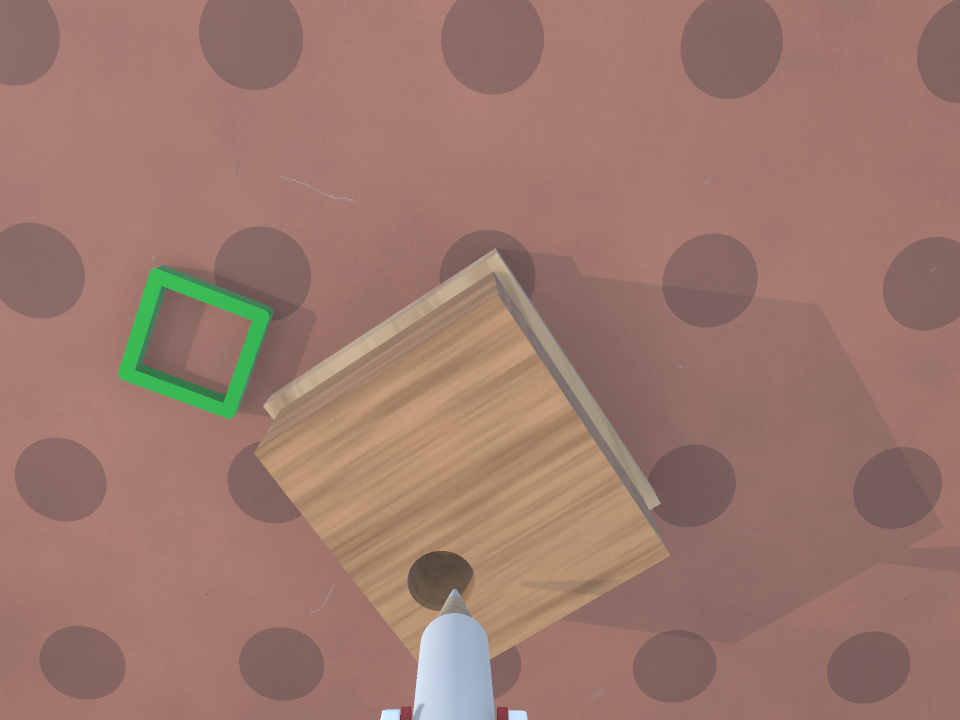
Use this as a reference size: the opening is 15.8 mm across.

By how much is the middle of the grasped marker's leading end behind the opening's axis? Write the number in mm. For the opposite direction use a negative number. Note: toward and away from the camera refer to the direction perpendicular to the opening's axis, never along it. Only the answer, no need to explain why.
-2
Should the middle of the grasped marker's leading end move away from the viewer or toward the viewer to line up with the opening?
Away
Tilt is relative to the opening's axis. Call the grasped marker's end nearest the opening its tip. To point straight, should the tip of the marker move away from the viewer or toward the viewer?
toward
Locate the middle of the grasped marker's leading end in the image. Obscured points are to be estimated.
x=454, y=591
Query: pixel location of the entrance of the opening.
x=441, y=581
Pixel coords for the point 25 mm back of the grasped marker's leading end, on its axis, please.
x=454, y=636
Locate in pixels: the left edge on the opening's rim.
x=407, y=580
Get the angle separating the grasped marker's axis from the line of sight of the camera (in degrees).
19.5°
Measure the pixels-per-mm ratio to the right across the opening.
4.3
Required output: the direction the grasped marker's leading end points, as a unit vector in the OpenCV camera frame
[-0.02, -0.06, 1.00]
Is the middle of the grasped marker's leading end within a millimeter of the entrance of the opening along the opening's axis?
No
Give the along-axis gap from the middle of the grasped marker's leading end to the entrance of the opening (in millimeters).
7 mm
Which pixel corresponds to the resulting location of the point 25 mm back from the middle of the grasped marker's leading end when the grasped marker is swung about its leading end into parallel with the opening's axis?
x=453, y=660
